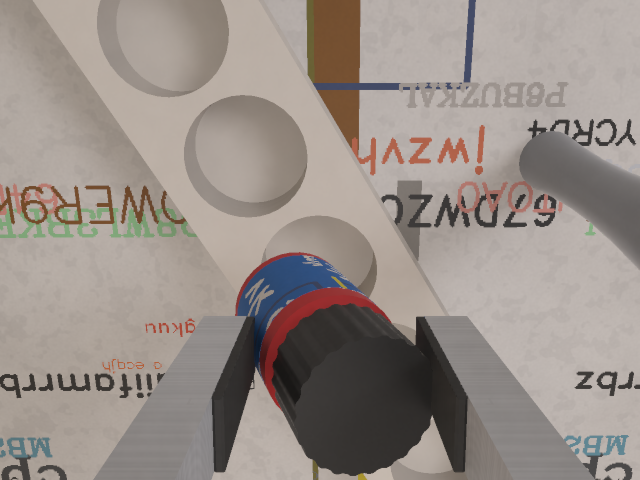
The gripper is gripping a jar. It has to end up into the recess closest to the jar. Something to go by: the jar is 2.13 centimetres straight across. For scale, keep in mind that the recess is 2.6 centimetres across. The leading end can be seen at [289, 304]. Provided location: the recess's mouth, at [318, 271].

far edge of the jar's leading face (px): [287, 346]
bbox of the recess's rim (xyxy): [261, 216, 376, 323]
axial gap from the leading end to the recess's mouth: 23 mm
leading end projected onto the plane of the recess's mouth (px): [295, 260]
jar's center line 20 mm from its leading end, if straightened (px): [282, 356]

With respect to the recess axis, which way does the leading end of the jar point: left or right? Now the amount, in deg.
left, 18°

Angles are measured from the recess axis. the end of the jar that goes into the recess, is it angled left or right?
left

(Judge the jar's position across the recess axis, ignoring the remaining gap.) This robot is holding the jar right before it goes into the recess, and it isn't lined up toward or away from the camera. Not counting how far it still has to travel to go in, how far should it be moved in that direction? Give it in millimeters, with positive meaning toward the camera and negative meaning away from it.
-2 mm

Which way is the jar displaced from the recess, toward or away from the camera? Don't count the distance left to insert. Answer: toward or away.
toward

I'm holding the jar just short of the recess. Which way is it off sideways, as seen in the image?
Left.

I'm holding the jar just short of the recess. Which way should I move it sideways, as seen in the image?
Right.

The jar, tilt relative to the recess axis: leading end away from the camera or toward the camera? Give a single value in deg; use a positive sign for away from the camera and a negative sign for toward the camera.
5

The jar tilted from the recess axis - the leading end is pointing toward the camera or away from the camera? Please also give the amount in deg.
away, 5°
